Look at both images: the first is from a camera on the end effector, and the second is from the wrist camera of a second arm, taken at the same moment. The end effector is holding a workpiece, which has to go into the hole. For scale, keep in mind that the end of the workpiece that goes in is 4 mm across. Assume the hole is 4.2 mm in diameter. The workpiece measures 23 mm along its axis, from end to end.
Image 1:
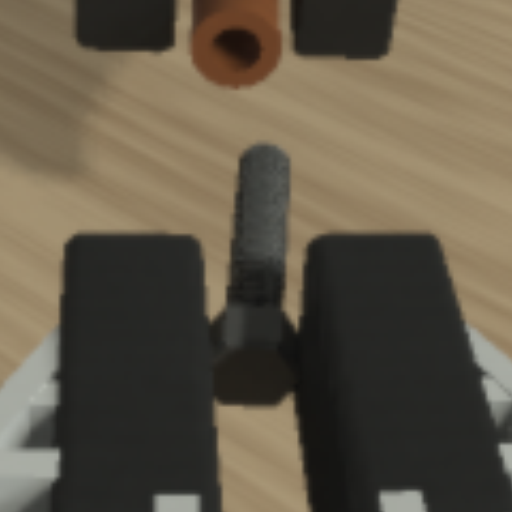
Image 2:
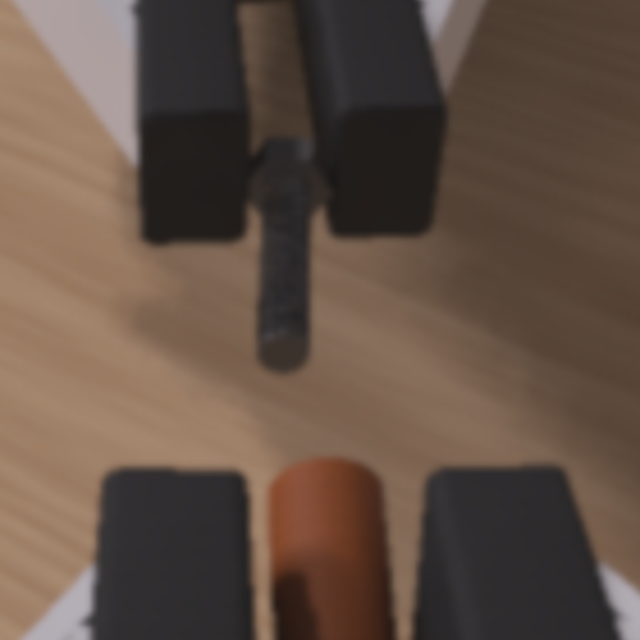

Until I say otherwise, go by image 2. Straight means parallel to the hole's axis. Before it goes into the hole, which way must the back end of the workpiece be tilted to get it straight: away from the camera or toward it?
The back end must be tilted 4.1° toward the camera.

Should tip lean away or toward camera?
away

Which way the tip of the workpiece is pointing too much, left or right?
It points too much to the left.

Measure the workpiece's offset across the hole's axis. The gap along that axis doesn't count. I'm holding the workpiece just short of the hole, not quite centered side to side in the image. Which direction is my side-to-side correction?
Rightward.

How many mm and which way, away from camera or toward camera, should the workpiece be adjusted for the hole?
1.4 mm toward the camera.

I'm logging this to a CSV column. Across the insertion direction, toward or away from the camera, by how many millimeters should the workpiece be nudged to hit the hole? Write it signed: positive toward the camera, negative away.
1.4
